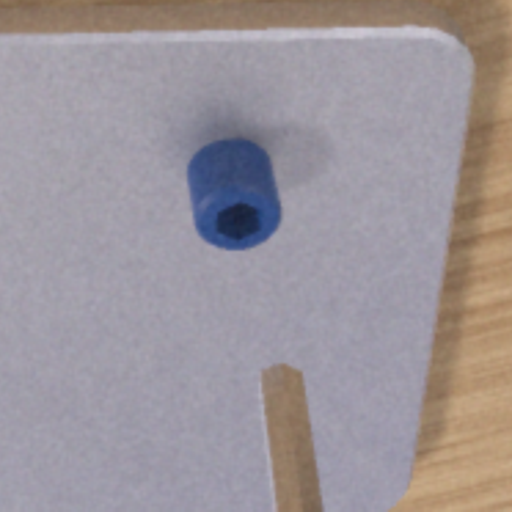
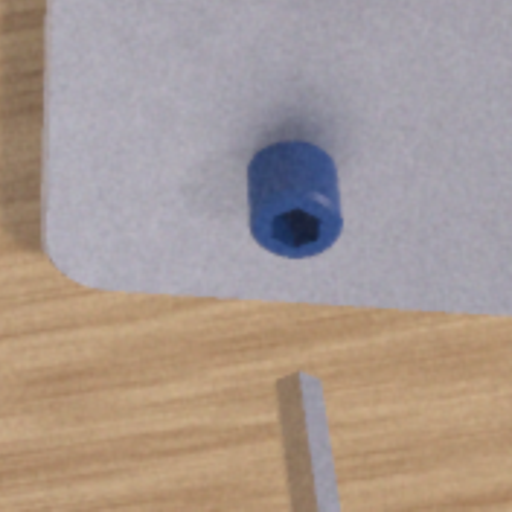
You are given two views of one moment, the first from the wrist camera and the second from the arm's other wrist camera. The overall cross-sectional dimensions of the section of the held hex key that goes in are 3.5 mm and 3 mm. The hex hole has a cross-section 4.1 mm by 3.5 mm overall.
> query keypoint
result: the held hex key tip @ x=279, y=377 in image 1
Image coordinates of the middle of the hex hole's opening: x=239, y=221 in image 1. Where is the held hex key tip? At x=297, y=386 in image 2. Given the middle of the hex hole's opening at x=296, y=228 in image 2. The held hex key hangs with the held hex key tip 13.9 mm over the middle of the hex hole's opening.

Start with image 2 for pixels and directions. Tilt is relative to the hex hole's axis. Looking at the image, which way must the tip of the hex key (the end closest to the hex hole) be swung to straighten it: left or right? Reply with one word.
right
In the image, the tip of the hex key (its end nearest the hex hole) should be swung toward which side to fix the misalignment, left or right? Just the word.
right
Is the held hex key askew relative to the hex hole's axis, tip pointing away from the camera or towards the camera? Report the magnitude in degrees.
Towards, 0.4°
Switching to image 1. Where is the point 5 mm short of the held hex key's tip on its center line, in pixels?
x=288, y=440
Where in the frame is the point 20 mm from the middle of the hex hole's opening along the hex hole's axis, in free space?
x=284, y=451
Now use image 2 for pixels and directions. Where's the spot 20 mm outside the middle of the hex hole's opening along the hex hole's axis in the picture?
x=314, y=472
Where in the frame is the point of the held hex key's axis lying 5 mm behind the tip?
x=306, y=453
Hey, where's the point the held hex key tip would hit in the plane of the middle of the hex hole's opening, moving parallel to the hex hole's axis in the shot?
x=286, y=224
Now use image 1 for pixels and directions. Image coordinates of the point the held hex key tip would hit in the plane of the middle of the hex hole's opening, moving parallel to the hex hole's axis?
x=248, y=224
